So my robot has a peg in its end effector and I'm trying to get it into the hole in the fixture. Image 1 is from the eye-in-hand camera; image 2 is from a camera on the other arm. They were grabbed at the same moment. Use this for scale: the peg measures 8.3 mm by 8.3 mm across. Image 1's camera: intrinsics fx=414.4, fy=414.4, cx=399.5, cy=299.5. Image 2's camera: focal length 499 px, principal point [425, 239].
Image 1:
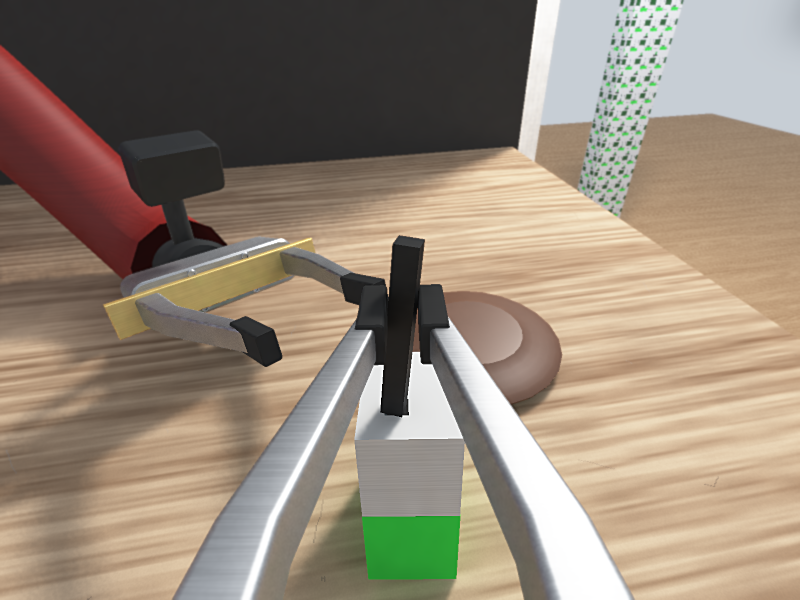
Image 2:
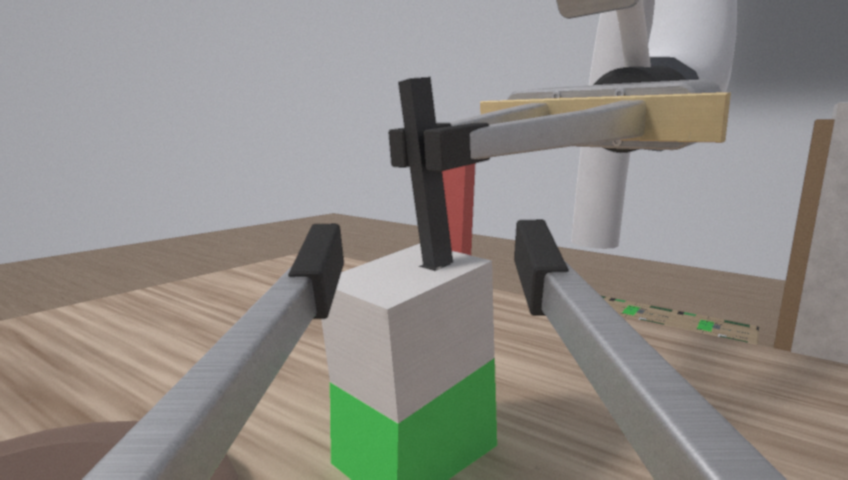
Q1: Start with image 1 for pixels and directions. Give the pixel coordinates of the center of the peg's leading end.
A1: [393, 407]
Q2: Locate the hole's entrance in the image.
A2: [396, 407]
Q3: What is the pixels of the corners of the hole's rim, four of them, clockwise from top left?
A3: [385, 399], [408, 399], [408, 415], [384, 415]
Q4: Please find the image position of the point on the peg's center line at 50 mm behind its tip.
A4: [404, 287]
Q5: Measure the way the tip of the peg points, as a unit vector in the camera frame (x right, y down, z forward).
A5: [-0.08, 0.88, 0.47]
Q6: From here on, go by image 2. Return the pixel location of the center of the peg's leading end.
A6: [438, 263]
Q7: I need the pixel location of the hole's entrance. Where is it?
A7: [434, 265]
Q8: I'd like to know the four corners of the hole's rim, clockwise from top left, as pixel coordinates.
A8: [417, 266], [434, 259], [451, 264], [435, 271]
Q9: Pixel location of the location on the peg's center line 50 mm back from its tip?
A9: [420, 125]
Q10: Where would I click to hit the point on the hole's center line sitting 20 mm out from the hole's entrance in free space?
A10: [431, 212]
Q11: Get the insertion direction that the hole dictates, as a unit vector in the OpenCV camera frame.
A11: [0.06, 0.95, 0.29]
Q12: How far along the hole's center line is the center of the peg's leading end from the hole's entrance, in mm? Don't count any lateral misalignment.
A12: 0.6 mm
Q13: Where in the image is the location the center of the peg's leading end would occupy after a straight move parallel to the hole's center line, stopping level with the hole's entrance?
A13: [438, 265]
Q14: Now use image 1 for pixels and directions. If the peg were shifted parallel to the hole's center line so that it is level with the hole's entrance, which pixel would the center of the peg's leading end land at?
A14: [393, 408]
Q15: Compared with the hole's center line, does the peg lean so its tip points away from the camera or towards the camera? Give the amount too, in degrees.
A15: away, 1°
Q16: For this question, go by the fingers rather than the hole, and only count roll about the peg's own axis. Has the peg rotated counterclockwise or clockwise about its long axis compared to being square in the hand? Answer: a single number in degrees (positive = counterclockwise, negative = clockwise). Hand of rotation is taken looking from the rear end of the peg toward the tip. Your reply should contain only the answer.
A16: -13
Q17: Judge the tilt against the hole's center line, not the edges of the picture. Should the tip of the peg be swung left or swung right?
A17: It should be swung right.
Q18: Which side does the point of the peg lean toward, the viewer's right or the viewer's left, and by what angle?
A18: The viewer's left, 6°
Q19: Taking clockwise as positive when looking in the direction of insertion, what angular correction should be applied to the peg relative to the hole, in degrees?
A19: -13°
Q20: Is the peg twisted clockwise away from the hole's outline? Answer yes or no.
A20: Yes
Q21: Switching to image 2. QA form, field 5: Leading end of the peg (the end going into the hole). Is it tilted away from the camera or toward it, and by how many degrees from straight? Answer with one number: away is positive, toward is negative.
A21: -5°
